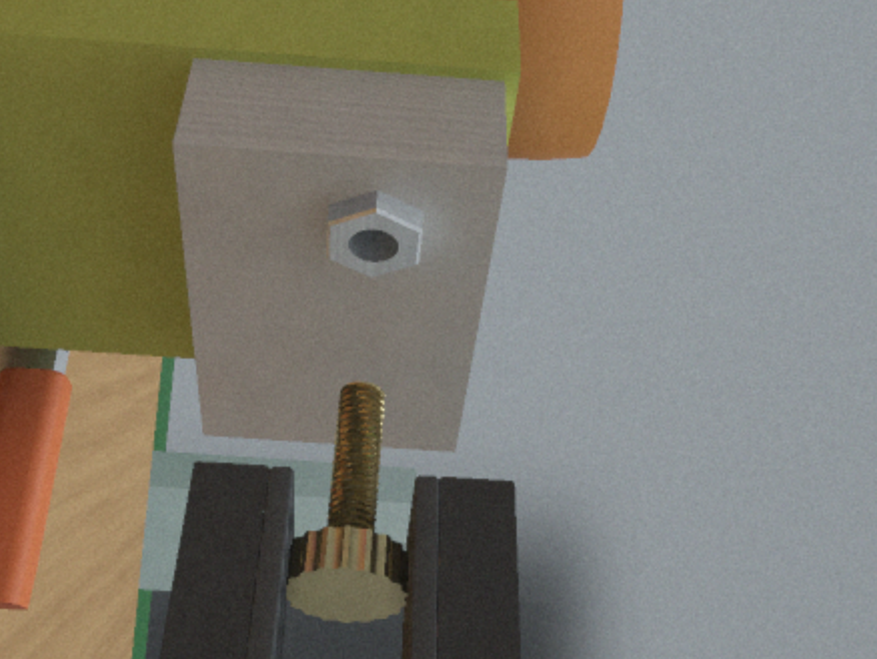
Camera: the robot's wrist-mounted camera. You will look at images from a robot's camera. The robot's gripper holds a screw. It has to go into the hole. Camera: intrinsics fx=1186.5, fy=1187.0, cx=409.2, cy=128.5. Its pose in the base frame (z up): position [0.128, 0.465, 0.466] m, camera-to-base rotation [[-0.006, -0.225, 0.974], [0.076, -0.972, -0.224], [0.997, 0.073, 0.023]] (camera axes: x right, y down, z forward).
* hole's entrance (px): (373, 245)
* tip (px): (362, 392)
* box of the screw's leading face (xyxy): [340, 380, 384, 405]
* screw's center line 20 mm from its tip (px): (347, 571)
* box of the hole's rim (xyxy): [348, 229, 398, 262]
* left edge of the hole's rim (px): (348, 244)
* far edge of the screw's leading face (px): (361, 405)
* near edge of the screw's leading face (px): (363, 380)
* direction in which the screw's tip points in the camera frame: [0.04, -0.70, 0.71]
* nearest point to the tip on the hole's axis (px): (362, 400)
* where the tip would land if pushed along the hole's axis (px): (373, 237)

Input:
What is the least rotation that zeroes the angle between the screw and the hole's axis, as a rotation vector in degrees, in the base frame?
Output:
[0, 0, 0]

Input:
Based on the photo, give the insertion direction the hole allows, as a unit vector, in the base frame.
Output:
[0.85, 0.53, 0.00]

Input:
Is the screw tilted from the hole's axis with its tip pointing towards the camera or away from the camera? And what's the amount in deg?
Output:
0°

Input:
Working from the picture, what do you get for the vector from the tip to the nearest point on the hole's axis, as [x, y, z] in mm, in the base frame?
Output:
[0.8, -1.3, 0.0]

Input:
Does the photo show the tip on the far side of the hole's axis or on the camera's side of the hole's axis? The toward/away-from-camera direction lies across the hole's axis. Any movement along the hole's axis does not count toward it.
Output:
camera's side
